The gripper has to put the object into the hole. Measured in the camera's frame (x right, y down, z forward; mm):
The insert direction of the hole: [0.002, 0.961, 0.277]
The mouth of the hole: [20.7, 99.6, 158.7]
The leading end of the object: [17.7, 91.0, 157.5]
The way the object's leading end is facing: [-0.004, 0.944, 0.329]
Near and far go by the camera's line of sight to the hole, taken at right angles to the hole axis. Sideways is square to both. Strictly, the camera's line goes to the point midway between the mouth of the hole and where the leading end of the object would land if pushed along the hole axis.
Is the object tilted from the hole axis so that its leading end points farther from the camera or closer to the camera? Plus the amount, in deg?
Farther, 3°

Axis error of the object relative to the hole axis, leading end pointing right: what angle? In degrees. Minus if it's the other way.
-1

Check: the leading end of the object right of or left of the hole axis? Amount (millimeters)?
Left, 3 mm

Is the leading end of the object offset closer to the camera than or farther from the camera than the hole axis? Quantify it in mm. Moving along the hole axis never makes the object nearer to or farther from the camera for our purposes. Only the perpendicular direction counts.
Farther, 1 mm
